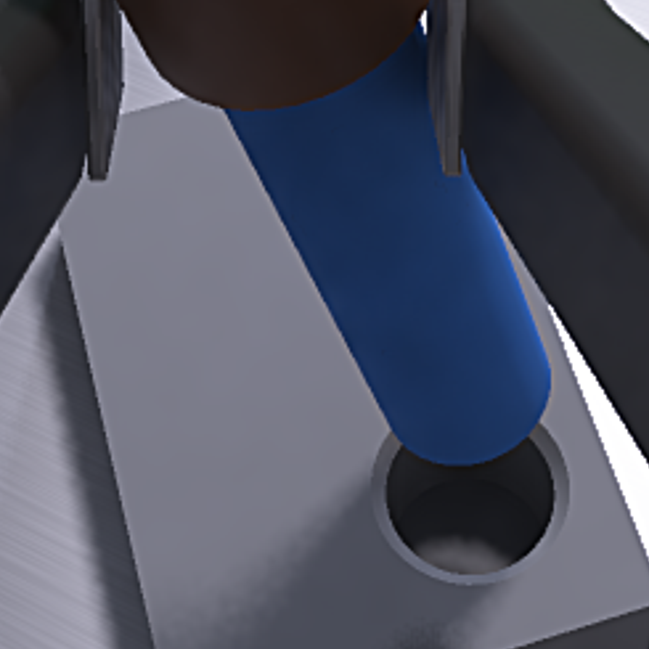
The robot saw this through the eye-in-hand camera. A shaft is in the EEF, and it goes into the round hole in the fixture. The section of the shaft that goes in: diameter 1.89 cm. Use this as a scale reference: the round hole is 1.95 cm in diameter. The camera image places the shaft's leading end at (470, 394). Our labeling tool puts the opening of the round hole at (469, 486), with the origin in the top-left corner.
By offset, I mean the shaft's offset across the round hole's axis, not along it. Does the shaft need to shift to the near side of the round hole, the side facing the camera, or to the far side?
near
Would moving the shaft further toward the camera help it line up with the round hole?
Yes
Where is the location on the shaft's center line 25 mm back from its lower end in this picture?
(415, 274)
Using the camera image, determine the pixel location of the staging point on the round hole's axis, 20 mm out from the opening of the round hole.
(470, 413)
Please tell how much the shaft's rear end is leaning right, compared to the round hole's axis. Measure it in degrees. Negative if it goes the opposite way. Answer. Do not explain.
-13
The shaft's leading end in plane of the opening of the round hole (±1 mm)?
no
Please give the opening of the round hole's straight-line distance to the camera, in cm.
22.5 cm
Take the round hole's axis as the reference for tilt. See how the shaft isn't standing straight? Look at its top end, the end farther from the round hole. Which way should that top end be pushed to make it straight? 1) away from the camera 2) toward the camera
2
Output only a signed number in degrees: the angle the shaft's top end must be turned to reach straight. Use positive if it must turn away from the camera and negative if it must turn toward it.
-4
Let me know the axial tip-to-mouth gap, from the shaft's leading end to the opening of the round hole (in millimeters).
14 mm
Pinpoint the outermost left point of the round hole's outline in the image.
(385, 484)
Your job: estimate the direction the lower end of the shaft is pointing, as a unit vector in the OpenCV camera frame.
[0.26, 0.64, 0.72]
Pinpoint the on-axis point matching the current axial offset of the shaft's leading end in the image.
(470, 437)
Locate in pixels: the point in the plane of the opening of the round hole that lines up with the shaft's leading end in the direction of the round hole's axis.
(469, 445)
